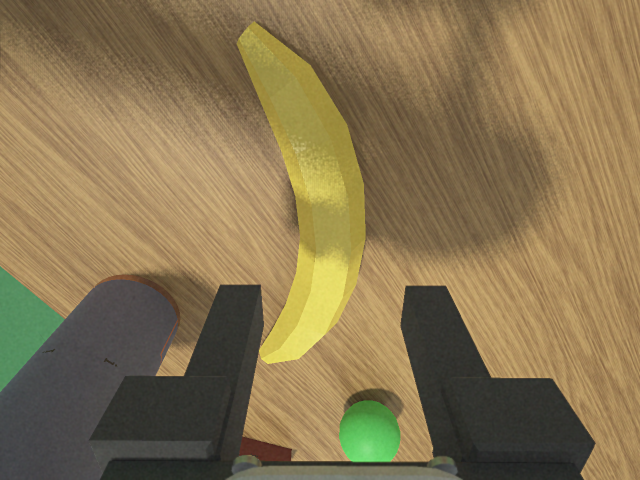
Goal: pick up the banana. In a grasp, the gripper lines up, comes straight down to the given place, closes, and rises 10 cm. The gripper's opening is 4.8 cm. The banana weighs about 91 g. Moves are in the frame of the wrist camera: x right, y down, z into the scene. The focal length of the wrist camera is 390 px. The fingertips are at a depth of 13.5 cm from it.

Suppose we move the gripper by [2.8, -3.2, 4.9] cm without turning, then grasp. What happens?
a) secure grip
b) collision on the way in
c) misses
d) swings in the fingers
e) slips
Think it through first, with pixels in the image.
Open fingertips: [337, 218] and [439, 219]
Their height above the table: 1.6 cm
Way in: a finger hits the banana at [320, 243].
Answer: b
